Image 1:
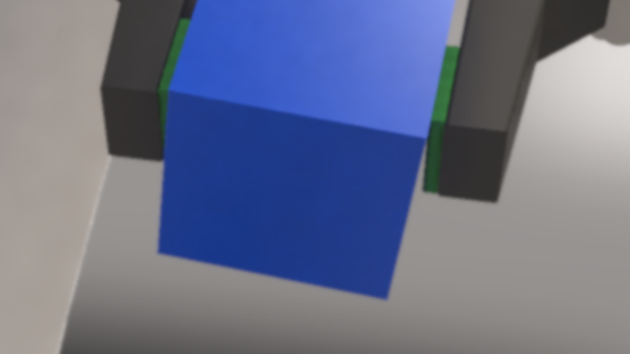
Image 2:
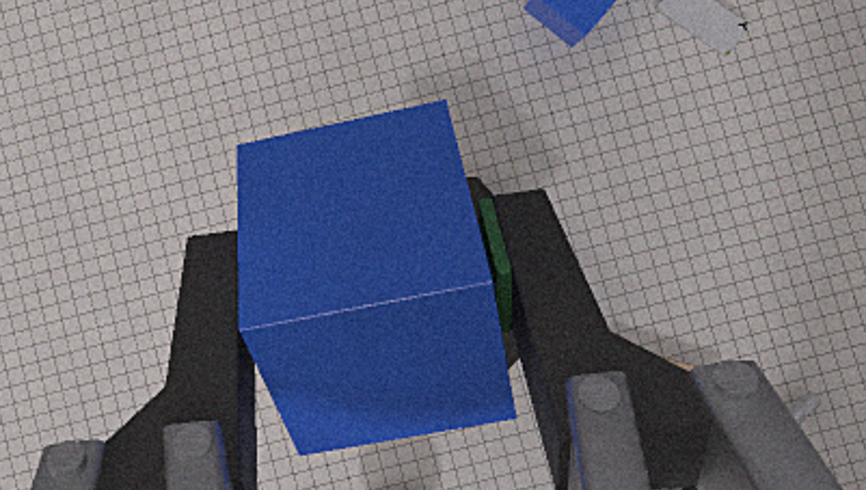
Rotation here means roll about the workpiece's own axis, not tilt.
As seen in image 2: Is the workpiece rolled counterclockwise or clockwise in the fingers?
counterclockwise
